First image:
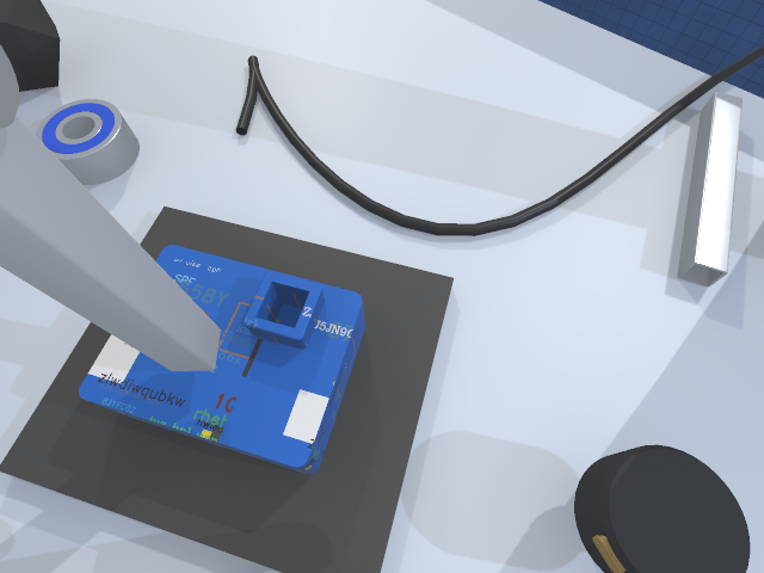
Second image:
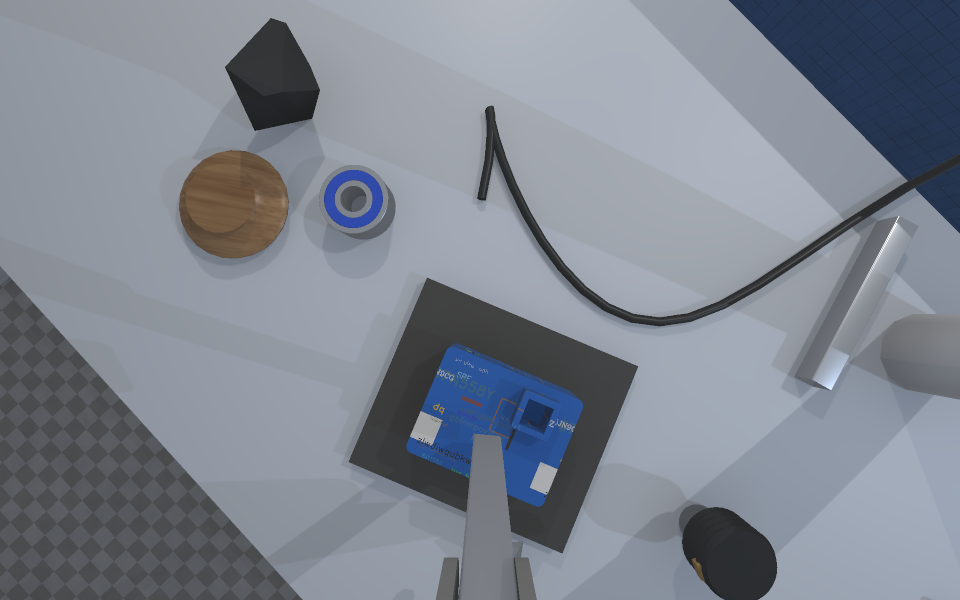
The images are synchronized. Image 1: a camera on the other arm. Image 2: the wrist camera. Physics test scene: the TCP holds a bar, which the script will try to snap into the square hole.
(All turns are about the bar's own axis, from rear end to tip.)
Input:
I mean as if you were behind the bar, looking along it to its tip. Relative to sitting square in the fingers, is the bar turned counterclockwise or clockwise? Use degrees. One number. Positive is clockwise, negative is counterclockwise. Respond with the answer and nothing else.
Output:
+5
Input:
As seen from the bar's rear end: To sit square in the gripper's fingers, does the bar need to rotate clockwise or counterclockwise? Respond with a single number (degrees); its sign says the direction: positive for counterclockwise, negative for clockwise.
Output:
+5
